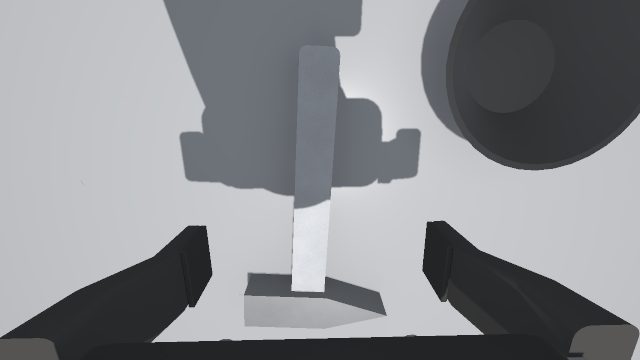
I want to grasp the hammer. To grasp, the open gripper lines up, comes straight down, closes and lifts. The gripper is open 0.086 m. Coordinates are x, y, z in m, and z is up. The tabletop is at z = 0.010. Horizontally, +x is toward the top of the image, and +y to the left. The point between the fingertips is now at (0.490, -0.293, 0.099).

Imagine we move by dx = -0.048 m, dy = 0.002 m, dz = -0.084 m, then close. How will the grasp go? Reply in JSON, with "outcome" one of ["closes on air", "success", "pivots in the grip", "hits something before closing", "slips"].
{"outcome": "success"}

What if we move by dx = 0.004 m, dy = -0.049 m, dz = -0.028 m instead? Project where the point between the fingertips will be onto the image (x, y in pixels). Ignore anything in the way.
(417, 211)

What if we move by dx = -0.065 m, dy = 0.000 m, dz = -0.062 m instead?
(316, 289)

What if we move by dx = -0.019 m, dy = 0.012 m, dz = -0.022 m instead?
(292, 260)

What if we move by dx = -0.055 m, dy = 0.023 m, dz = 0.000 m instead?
(265, 358)

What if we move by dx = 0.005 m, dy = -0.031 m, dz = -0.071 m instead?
(365, 183)

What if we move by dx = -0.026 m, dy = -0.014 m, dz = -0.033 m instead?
(342, 260)

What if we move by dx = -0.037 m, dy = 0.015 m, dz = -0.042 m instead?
(289, 268)
